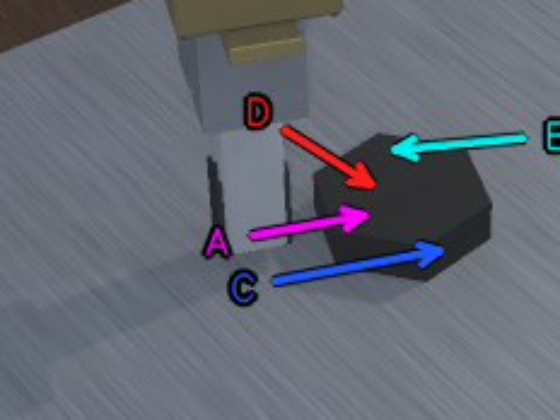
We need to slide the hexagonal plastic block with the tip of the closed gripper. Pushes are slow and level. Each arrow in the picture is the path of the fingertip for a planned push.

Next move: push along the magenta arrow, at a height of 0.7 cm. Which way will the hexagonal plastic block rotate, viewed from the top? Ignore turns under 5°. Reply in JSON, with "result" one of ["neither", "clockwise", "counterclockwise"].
{"result": "neither"}
